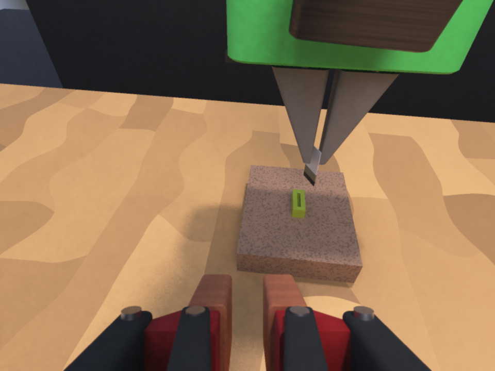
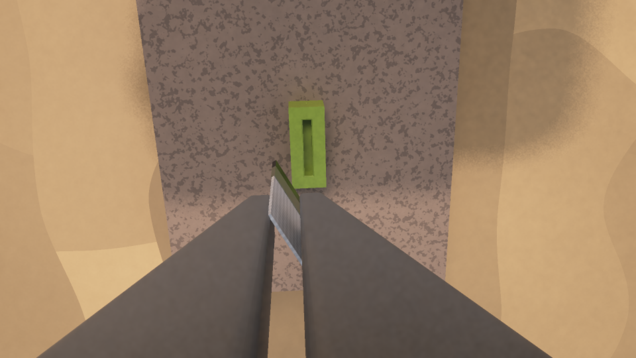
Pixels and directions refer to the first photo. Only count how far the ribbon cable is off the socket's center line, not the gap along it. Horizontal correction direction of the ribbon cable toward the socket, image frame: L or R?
L
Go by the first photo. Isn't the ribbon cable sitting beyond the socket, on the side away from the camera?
Yes
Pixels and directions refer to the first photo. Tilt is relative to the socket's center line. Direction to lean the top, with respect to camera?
Toward the camera.
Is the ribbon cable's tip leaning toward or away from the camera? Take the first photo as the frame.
It's leaning toward the camera.
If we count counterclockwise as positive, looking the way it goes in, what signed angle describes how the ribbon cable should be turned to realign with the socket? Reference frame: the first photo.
-28°
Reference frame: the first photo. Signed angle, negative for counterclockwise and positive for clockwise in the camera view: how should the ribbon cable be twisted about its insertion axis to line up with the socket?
28°
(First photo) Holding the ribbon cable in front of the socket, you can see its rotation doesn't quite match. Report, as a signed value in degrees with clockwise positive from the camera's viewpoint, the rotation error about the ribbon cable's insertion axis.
-28 degrees
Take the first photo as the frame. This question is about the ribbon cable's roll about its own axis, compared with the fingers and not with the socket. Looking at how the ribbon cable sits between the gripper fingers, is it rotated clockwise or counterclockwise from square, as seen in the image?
Counterclockwise
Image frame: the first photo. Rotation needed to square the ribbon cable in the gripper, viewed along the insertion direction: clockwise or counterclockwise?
Clockwise
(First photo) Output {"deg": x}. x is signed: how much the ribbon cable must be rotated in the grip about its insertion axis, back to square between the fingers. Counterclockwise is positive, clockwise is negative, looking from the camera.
{"deg": -28}
